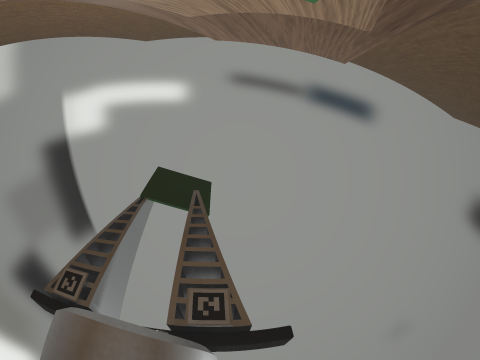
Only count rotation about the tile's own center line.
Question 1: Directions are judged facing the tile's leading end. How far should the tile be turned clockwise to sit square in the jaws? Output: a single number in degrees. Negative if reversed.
+18
